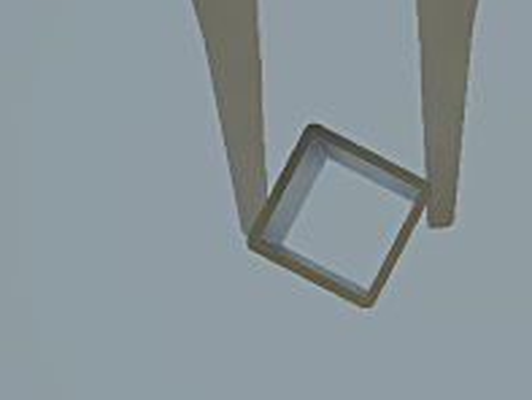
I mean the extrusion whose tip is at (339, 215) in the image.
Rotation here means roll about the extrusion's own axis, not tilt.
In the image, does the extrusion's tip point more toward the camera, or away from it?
Toward
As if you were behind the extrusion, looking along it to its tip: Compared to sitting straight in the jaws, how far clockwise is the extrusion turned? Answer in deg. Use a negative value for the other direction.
-30
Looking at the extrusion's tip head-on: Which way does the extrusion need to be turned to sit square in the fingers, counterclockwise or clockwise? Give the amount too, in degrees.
30° counterclockwise
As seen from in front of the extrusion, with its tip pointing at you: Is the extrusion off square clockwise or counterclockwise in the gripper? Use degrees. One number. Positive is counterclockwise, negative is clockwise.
-30
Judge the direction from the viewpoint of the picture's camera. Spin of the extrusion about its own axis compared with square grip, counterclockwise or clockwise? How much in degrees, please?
30° clockwise
